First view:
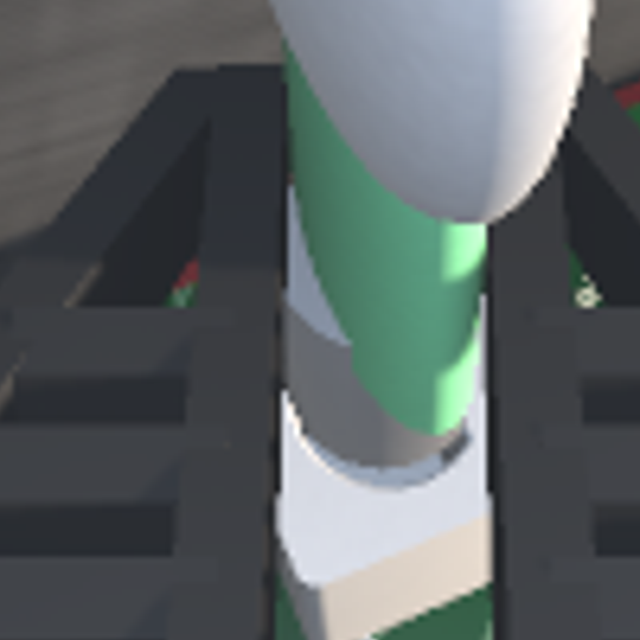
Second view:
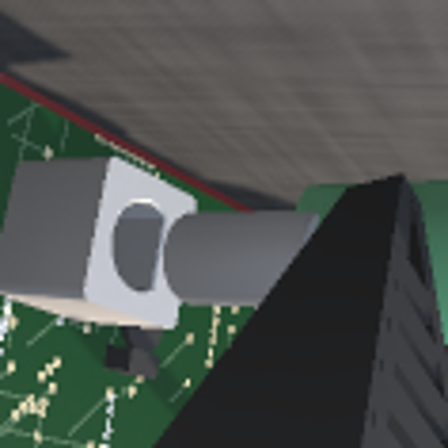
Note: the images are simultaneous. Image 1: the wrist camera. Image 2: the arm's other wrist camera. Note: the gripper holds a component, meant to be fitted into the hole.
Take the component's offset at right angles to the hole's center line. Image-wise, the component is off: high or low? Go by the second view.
Low

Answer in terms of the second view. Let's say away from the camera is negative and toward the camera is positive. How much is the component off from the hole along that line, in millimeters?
+1.1 mm

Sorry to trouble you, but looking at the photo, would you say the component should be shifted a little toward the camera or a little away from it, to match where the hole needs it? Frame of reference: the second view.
away

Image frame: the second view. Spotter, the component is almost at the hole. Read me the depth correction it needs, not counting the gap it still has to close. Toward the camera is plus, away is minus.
-1.1 mm

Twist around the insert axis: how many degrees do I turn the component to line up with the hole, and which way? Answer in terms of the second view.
4°, counterclockwise

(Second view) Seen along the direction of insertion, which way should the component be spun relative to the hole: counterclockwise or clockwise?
It should be spun counterclockwise.
